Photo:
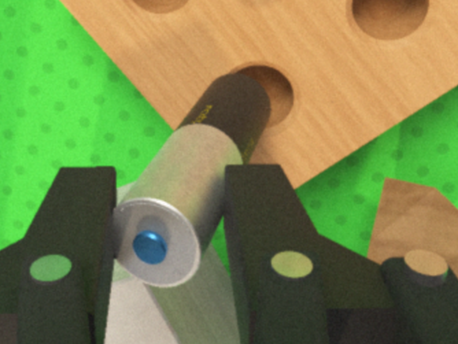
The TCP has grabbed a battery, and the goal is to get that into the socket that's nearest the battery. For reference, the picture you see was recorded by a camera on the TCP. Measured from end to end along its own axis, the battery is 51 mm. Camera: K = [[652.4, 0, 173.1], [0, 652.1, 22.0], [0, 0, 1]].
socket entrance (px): (258, 100)
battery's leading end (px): (237, 104)
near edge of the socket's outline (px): (261, 67)
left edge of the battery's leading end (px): (204, 99)
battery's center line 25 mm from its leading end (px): (203, 160)
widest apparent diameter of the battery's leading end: 69 px
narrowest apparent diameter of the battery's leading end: 60 px
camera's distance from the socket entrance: 15.0 cm
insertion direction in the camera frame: [0.13, -0.29, 0.95]
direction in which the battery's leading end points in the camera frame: [0.33, -0.28, 0.90]
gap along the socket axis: 11.8 mm
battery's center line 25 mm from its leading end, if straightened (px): (231, 163)
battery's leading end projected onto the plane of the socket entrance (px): (239, 83)

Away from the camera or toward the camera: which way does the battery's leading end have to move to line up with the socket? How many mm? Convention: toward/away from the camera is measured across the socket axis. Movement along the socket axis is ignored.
3.7 mm away

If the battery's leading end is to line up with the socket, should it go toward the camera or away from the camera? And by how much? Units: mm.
3.7 mm away

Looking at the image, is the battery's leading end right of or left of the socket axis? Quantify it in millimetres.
4.5 mm left

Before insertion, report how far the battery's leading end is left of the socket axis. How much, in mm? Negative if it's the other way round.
+4.5

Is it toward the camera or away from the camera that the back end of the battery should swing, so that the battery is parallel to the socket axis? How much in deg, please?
1 degree toward
